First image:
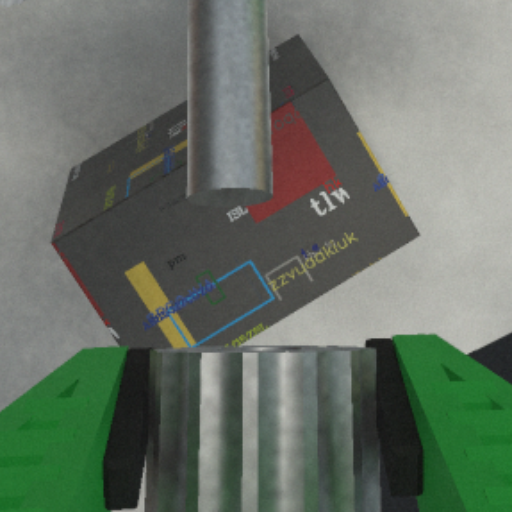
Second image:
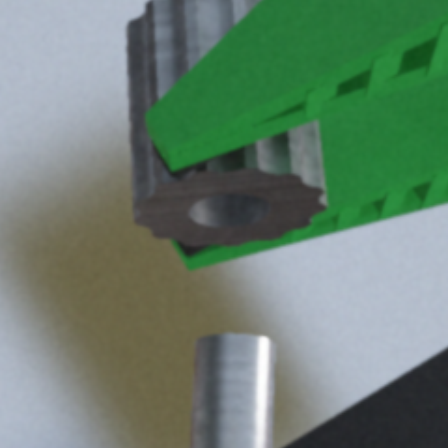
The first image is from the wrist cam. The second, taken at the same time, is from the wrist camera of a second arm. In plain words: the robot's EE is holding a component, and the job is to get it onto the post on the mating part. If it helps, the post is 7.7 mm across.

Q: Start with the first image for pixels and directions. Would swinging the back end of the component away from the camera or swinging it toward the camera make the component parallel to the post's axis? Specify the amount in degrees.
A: Toward, 6°
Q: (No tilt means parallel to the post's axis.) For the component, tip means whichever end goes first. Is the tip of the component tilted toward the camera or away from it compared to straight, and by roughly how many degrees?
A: Toward the camera, 6°
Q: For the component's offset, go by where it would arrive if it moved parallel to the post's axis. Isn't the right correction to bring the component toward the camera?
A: Yes
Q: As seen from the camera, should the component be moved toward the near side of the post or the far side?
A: near
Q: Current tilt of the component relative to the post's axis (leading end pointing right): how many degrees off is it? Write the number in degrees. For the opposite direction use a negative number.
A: +2
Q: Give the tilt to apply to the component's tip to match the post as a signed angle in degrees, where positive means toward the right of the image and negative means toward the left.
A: -2°
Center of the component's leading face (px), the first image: [263, 348]
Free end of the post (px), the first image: [230, 197]
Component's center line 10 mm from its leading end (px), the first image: [263, 480]
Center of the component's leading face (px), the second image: [230, 211]
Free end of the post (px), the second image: [235, 343]
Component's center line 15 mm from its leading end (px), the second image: [220, 74]
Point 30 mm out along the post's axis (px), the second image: [246, 63]
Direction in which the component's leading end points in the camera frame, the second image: [0.07, 0.95, -0.32]
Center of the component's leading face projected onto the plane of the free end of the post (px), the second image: [224, 336]
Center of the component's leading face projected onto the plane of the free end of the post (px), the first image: [259, 199]
